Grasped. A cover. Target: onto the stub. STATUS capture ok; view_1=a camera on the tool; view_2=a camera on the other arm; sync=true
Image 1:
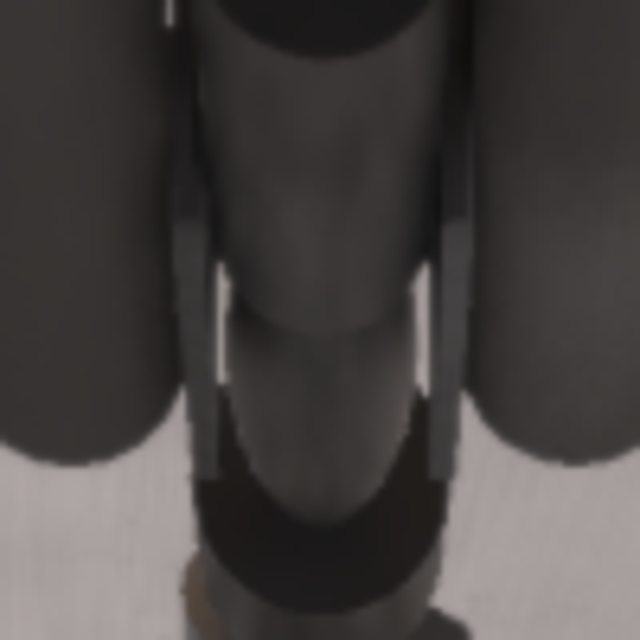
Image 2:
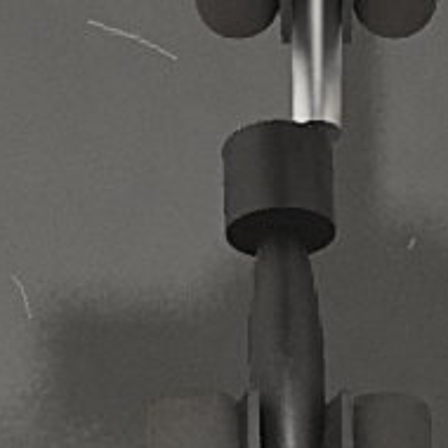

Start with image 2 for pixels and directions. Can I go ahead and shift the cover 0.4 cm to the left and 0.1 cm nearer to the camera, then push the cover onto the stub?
No. That move goes the wrong way. Tilt the cover's back end 3 degrees to the left and 2 degrees further from the camera, pivoting on its leading end. Shift the cover 0.4 cm to the right and 0.1 cm nearer to the camera. Then push it straight on.
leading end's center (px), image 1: (320,547)
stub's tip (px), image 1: (236,592)
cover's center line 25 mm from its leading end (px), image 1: (321,344)
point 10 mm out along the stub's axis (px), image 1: (239,511)
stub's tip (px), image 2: (316,133)
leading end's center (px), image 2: (276,148)
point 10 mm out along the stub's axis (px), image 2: (317,223)
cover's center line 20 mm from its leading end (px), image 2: (285,327)
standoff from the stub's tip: 0.1 cm
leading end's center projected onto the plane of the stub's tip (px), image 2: (276,137)
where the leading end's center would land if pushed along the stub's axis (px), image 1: (319,557)
